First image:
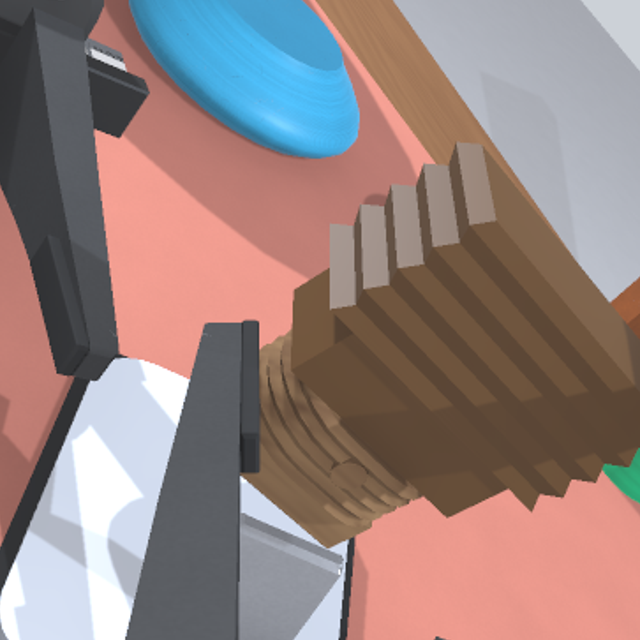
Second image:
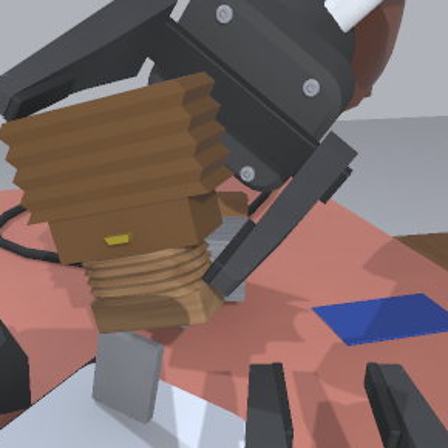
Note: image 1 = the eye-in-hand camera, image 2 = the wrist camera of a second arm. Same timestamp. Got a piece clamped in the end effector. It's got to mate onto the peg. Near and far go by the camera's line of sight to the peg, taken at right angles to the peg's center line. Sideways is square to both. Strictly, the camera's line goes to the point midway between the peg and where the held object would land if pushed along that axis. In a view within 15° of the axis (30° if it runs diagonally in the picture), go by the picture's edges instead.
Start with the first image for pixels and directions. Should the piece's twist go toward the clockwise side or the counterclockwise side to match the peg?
clockwise

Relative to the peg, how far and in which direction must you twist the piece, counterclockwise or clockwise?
Twist it 7° clockwise.

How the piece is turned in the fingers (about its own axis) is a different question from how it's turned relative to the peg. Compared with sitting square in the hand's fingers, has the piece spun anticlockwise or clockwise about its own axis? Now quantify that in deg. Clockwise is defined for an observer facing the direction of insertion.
4° clockwise

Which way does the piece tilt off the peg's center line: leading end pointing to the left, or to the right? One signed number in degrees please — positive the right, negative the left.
-25

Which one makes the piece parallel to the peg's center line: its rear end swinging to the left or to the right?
Left
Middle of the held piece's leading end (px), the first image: (268, 461)
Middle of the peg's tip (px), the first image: (292, 539)
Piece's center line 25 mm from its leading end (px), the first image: (406, 386)
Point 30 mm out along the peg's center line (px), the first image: (384, 404)
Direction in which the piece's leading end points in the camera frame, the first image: [-0.76, 0.47, 0.44]
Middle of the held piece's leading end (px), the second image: (162, 317)
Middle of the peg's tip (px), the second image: (132, 333)
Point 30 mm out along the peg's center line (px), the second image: (146, 229)
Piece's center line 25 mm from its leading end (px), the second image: (135, 219)
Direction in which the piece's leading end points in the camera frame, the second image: [0.23, 0.89, 0.38]
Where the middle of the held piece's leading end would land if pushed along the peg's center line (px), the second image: (156, 351)
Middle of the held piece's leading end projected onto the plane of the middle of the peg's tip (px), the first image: (241, 505)

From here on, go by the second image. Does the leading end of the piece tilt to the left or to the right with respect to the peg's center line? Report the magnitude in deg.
23° right

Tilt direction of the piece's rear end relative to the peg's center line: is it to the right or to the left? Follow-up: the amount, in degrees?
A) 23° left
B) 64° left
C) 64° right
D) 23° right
A
